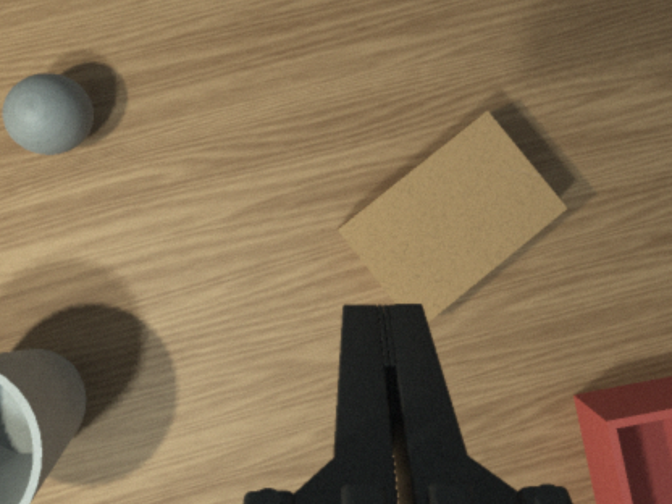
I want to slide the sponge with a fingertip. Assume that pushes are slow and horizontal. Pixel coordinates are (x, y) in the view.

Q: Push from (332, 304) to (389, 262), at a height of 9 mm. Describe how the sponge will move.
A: It slides along with almost no turn.

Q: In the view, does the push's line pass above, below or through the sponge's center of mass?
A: Through it

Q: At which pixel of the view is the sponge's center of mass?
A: (448, 218)

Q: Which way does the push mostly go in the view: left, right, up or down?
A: right
